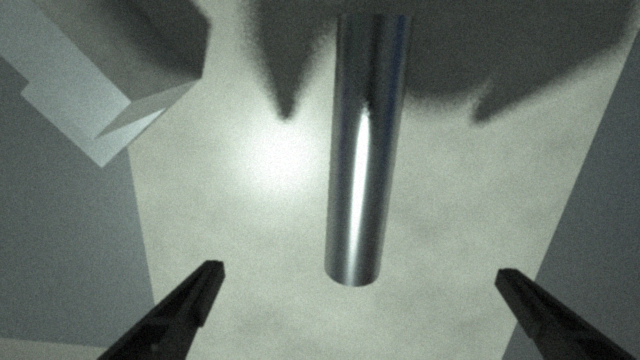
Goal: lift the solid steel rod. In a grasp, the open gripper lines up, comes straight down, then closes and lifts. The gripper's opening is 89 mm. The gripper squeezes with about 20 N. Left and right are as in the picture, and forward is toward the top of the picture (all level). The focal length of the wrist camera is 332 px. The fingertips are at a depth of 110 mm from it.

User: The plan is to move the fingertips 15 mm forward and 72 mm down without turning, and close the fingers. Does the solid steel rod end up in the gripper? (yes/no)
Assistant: yes

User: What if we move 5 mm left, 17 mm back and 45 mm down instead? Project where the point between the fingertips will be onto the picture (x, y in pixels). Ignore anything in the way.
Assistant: (340, 238)

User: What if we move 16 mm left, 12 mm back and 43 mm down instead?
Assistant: (316, 230)

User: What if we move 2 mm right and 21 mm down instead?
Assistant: (359, 236)

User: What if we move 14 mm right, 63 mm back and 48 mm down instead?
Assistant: (372, 308)

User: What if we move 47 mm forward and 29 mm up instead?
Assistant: (380, 177)

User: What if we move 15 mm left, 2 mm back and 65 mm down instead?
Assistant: (319, 191)

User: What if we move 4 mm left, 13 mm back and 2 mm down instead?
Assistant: (345, 296)

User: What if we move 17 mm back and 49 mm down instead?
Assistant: (349, 233)
